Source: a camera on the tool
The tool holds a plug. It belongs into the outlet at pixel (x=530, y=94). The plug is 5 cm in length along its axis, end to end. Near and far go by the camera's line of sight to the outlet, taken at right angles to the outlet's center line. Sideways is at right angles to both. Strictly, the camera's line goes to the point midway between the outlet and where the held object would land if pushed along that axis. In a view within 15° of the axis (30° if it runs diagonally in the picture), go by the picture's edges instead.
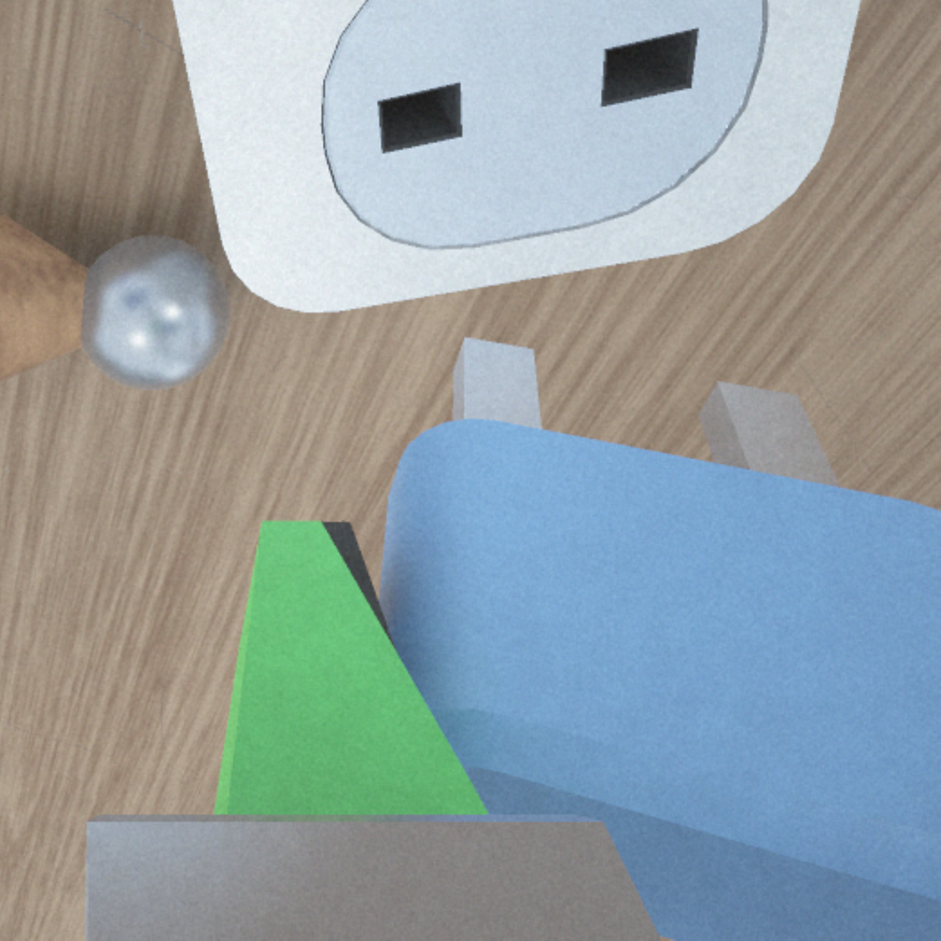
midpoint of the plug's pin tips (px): [614, 378]
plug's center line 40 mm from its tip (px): [694, 747]
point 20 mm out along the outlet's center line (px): [597, 170]
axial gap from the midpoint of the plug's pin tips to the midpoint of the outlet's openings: 0.0239 m
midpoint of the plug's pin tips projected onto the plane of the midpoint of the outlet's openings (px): [539, 259]
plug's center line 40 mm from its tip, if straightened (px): [858, 768]

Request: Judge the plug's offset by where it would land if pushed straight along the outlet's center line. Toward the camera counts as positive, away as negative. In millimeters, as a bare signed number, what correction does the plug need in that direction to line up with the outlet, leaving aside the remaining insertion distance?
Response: 18.3

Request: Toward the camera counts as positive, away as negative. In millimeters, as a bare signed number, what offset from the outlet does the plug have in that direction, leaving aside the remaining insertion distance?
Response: -18.3

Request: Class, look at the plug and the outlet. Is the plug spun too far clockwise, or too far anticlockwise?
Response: clockwise

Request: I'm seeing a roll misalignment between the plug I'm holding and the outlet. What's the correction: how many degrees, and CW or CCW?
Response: 16° CCW

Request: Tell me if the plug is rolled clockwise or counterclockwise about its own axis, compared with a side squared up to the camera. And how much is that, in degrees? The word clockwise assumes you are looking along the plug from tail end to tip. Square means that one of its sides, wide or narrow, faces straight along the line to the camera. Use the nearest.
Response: clockwise, 28°

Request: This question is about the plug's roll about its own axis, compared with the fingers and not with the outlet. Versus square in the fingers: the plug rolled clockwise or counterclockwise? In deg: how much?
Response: 0°

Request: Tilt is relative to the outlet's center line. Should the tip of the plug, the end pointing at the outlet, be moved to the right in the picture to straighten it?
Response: No

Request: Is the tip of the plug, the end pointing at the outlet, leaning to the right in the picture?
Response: Yes
